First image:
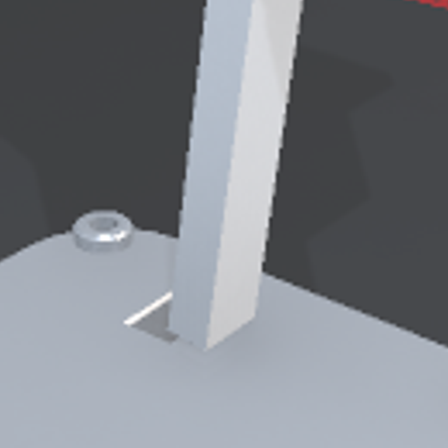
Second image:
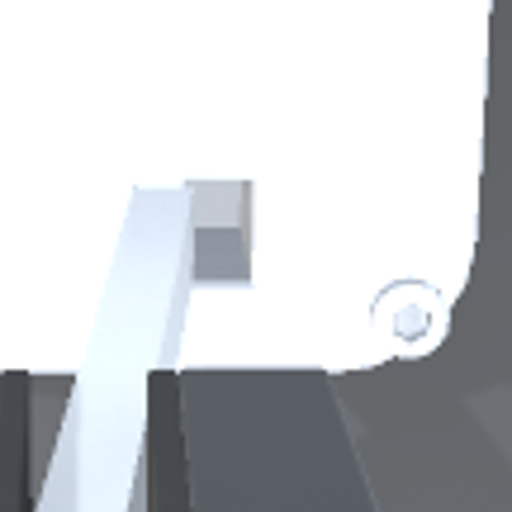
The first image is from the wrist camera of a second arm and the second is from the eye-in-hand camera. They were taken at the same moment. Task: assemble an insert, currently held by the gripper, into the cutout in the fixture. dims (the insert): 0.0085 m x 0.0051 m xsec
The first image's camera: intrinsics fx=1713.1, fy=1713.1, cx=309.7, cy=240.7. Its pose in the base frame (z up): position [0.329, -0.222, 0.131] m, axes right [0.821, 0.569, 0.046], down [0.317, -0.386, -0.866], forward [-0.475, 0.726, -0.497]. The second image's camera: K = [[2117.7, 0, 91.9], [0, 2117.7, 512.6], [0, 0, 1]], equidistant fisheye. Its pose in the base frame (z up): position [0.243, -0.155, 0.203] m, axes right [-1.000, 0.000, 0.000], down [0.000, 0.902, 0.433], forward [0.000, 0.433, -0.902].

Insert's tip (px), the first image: (211, 325)
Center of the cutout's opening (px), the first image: (176, 313)
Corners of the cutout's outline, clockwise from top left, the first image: (128, 322), (181, 287), (222, 304), (170, 340)
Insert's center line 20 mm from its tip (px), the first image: (232, 164)
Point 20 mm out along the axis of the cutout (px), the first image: (177, 147)
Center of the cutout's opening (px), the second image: (220, 233)
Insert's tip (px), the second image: (163, 234)
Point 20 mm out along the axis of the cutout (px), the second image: (234, 315)
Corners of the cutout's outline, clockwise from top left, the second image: (187, 182), (254, 182), (251, 284), (186, 283)
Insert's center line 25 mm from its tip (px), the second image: (137, 341)
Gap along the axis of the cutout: 0 mm
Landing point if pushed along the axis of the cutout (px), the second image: (163, 232)
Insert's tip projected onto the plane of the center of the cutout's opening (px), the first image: (211, 329)

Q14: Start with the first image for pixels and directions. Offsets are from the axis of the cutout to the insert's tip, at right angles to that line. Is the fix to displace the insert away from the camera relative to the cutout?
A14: Yes

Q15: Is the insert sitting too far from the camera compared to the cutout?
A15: No

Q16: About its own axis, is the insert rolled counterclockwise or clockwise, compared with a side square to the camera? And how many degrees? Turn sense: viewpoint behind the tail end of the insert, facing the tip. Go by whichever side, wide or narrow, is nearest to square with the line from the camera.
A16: 33° clockwise

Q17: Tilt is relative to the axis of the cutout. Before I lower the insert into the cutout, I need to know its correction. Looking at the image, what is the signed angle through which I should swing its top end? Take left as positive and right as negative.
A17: 5°

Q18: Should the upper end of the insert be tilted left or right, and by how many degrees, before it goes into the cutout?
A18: Left, 5 degrees

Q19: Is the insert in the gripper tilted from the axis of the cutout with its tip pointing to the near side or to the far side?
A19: Far side
